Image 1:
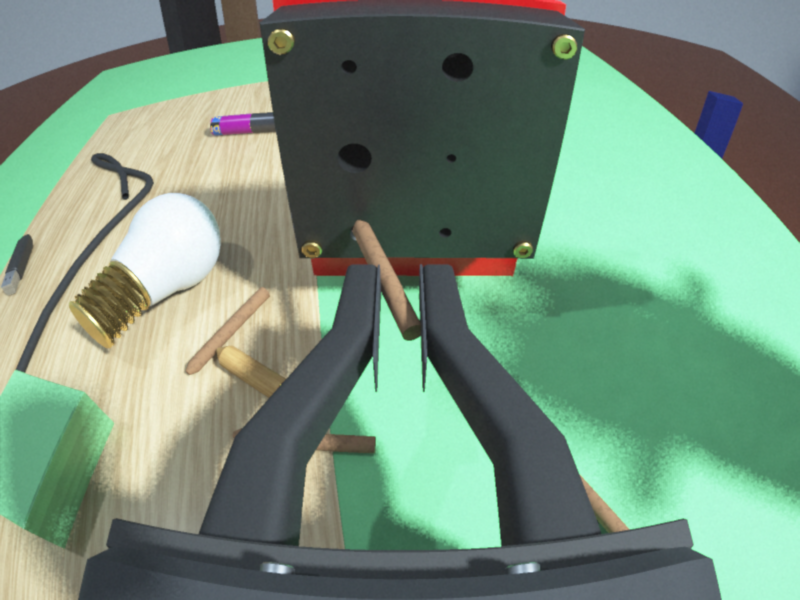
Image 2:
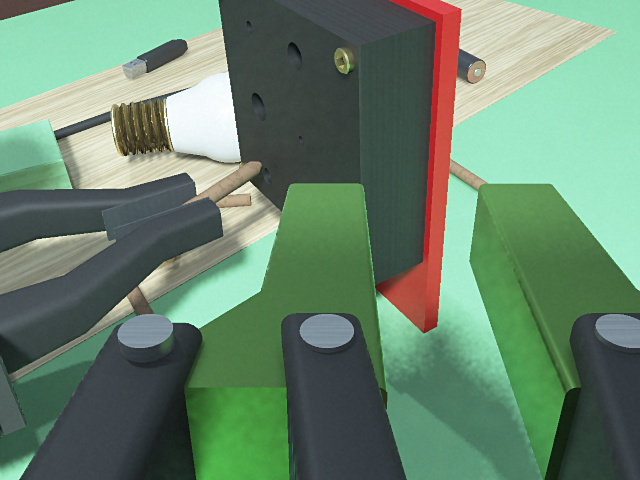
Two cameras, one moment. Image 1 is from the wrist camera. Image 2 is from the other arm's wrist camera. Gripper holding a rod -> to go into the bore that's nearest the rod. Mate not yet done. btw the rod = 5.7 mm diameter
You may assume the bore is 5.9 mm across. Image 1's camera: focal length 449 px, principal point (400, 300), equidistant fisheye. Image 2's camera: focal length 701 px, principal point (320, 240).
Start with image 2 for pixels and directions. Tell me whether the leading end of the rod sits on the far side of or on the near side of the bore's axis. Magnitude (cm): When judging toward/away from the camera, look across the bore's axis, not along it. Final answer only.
near side, 0.33 cm
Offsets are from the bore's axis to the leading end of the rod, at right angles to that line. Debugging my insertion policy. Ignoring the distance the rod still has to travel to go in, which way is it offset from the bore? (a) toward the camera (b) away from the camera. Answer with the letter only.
a
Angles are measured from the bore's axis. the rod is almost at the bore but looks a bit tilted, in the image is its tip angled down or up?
its tip is angled up.
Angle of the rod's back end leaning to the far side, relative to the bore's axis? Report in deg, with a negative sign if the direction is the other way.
-17
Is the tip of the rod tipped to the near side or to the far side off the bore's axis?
far side
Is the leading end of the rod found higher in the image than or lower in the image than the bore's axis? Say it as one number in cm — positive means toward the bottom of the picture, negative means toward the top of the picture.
-0.47
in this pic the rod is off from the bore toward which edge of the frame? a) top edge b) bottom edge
a
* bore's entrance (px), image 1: (359, 232)
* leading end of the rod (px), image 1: (358, 223)
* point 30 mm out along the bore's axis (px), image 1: (353, 300)
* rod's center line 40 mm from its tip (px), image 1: (402, 310)
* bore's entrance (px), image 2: (266, 175)
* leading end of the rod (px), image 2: (259, 164)
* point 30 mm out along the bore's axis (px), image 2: (191, 204)
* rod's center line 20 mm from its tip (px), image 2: (221, 189)
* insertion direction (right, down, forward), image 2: [0.84, -0.37, 0.39]
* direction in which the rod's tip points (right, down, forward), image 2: [0.61, -0.50, 0.62]
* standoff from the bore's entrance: 0.23 cm
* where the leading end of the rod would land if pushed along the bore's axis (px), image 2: (265, 162)
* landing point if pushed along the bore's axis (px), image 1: (358, 219)
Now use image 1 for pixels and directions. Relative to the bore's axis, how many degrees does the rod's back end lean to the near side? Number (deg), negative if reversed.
5
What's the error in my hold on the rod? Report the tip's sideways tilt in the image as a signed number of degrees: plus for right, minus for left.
-20°
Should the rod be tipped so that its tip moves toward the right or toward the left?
Its tip should move toward the right.
